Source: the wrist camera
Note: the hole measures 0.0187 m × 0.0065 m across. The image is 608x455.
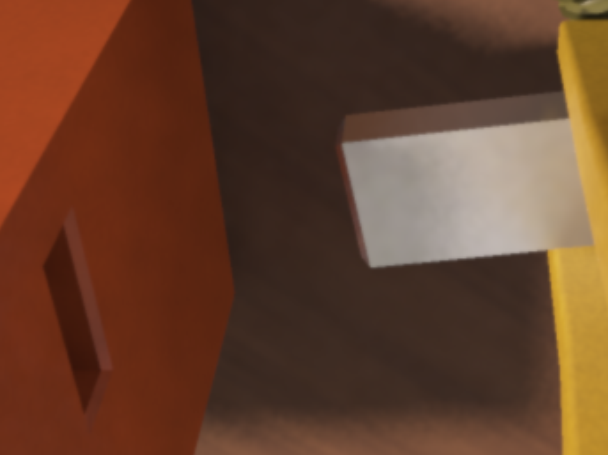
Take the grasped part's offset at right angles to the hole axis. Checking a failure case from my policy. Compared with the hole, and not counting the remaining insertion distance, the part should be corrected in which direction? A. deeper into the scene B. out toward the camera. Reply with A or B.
B

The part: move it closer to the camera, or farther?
Closer

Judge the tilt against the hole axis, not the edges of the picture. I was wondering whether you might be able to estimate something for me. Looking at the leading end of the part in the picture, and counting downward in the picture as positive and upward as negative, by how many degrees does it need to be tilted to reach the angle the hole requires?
-6°

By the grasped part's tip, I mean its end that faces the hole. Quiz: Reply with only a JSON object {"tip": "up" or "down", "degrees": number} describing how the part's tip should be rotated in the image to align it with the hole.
{"tip": "up", "degrees": 6}

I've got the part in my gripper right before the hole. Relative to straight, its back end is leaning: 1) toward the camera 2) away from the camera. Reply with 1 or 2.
1

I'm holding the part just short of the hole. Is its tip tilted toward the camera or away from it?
Away from the camera.

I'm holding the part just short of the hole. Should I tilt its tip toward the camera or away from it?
Toward the camera.

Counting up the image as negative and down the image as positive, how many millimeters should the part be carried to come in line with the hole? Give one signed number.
+12.8 mm

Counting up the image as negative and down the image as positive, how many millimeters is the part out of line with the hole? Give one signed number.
-12.8 mm

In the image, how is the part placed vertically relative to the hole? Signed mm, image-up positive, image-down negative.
+12.8 mm
